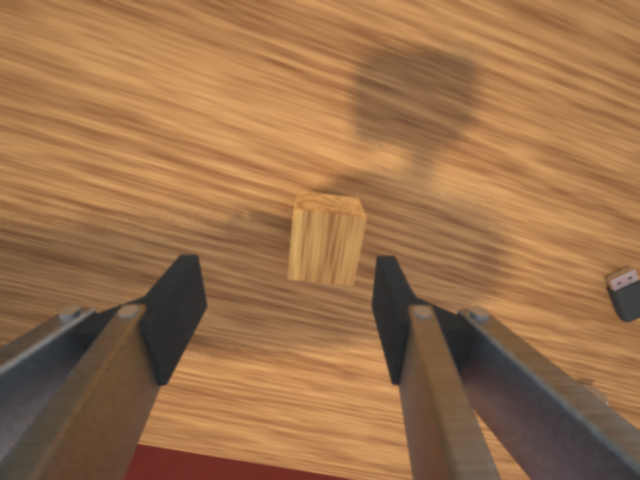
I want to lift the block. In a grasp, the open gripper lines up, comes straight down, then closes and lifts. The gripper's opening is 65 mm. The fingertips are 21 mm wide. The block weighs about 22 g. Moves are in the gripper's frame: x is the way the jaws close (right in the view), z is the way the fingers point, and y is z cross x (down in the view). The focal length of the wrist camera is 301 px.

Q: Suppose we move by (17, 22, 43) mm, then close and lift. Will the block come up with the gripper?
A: Yes

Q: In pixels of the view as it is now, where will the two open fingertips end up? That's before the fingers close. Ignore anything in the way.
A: (267, 271) and (386, 272)

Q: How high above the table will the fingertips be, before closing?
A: 16 mm

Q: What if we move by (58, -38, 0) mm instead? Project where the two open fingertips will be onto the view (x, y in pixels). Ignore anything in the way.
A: (361, 185) and (556, 186)

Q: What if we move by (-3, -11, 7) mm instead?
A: (196, 248) and (364, 249)

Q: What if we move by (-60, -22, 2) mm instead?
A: (26, 226) and (211, 227)

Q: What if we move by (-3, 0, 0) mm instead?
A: (196, 281) and (365, 282)

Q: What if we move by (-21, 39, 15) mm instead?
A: (181, 333) and (316, 333)

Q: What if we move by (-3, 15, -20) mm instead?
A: (181, 350) and (369, 350)
